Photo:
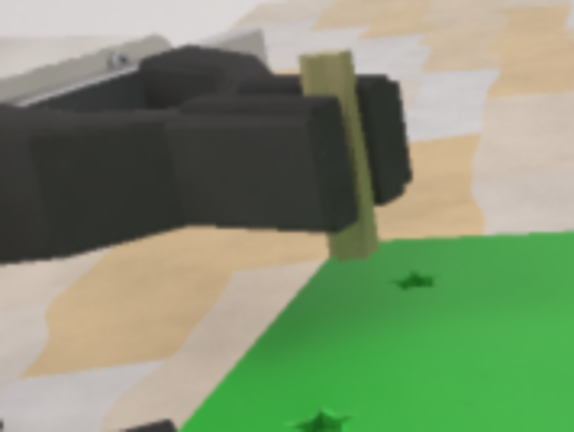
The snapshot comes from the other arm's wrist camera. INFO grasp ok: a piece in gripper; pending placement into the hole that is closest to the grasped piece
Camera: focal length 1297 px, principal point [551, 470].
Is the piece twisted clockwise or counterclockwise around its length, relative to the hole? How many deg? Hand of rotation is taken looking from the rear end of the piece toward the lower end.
Can't tell exactly from this view: somewhere between 15° clockwise and 14° counterclockwise. I'd look again from closer, or from another side.
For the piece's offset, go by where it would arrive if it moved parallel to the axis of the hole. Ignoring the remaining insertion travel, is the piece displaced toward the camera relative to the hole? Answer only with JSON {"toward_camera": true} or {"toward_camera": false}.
{"toward_camera": true}
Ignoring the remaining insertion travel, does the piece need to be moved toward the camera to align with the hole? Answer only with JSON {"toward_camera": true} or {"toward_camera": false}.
{"toward_camera": false}
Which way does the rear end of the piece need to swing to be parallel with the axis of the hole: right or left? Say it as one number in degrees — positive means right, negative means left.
-1
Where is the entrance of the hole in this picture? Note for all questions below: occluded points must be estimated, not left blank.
[414, 280]
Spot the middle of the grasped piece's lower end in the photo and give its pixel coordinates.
[354, 254]
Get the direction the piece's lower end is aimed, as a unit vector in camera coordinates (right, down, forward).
[0.08, 0.90, 0.42]
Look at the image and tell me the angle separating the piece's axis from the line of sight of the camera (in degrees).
76°
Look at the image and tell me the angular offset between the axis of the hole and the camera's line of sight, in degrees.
72°
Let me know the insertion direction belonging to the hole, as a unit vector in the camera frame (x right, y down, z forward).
[0.09, 0.88, 0.46]
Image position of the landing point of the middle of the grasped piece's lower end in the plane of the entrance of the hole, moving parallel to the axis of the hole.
[365, 320]
